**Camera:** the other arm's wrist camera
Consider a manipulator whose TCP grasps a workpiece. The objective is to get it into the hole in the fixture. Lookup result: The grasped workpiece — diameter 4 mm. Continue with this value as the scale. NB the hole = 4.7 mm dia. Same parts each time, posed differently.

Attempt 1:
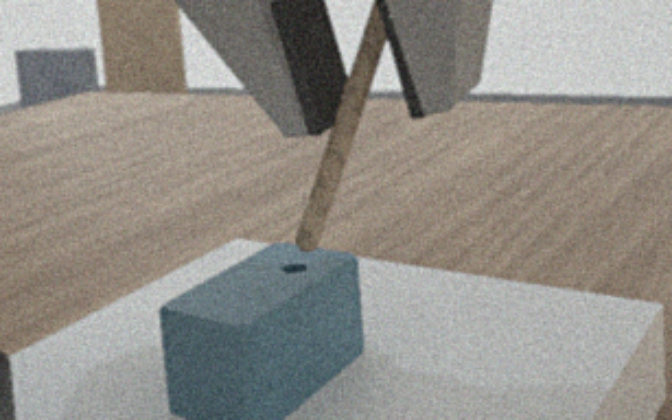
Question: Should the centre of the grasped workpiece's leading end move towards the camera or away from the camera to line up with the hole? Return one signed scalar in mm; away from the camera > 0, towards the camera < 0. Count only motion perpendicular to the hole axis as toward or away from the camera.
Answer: 2.3

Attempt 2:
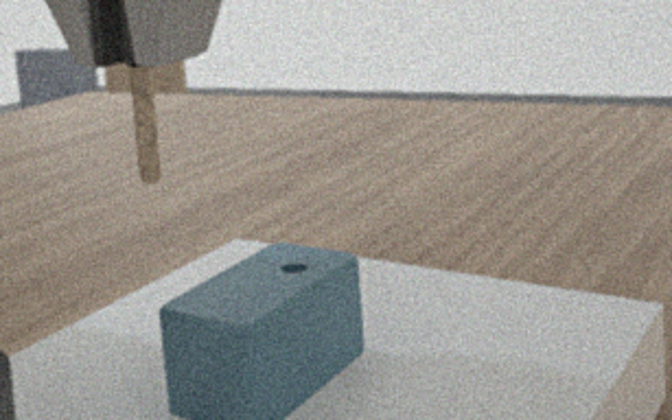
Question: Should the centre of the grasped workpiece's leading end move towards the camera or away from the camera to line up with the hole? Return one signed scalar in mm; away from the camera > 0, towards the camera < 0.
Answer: -14.3

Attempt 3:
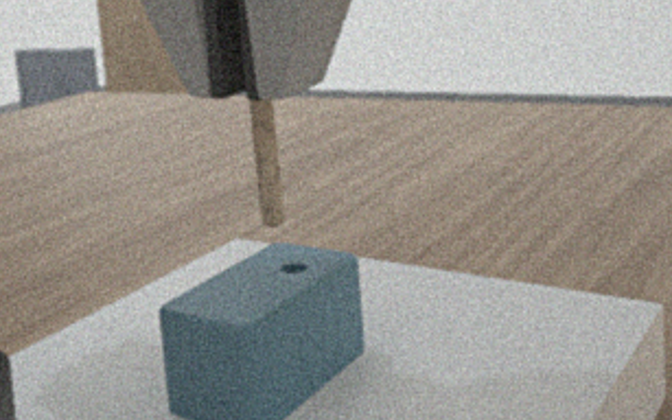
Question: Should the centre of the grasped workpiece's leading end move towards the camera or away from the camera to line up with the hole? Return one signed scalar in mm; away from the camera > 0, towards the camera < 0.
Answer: -0.3

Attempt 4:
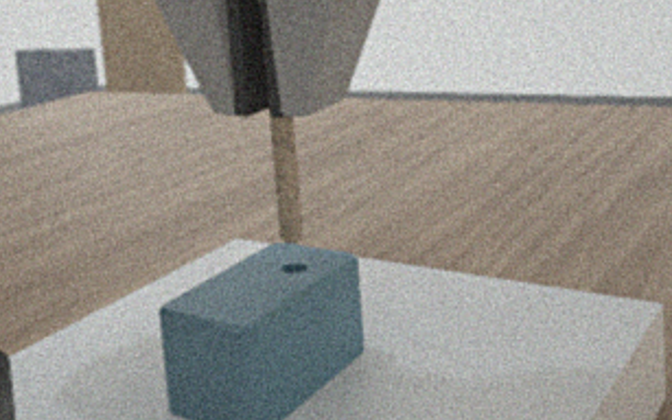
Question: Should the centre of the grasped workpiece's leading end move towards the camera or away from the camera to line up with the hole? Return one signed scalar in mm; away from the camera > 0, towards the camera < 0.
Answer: 0.0

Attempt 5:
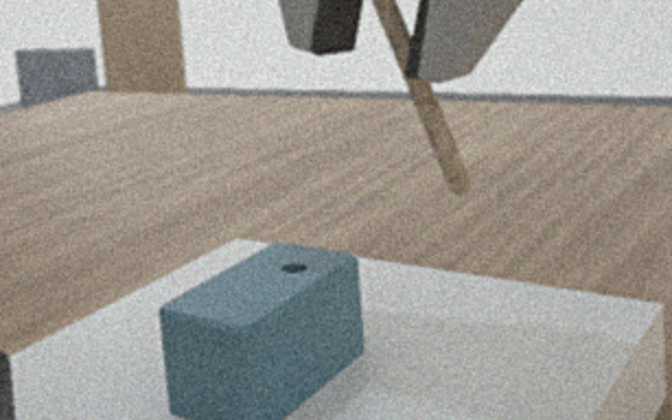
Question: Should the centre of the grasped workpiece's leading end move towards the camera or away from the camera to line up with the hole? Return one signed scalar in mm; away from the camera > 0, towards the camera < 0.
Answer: -10.4

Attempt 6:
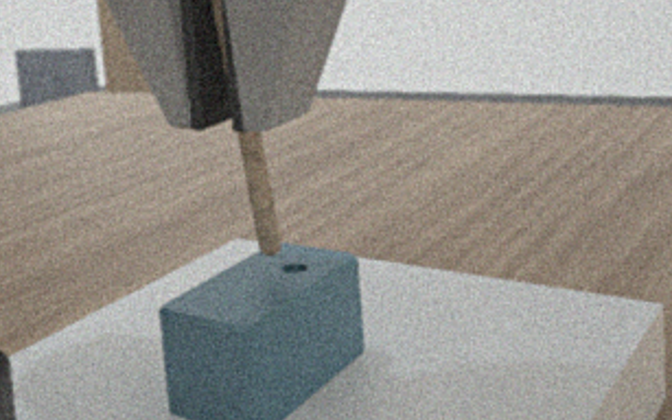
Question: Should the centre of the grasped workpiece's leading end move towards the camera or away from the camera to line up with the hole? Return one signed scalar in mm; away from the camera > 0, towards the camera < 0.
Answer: -0.6

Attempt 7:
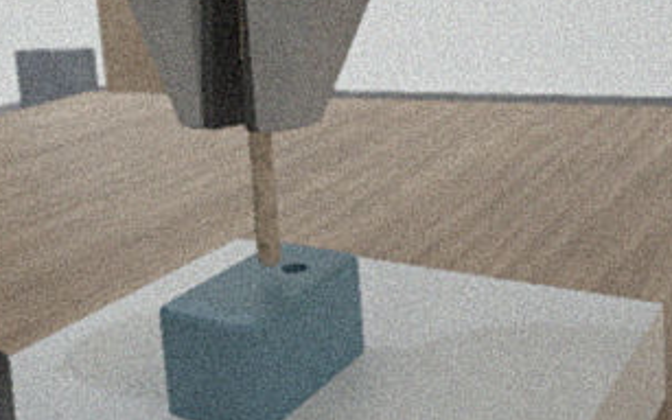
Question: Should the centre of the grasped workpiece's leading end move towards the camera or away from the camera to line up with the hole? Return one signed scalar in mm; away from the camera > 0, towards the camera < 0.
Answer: 3.4

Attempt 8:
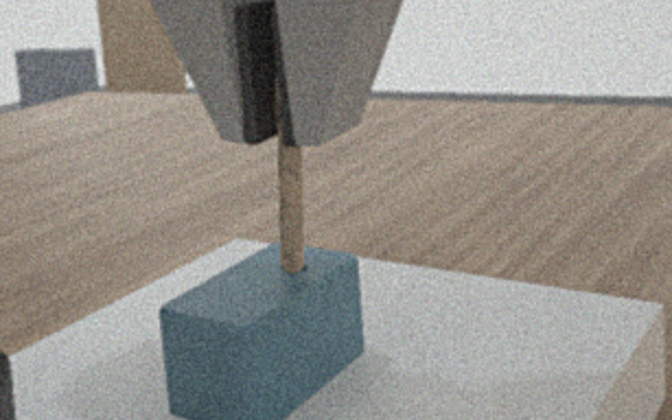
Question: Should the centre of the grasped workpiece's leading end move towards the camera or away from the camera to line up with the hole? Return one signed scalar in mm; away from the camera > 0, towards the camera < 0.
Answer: 2.8
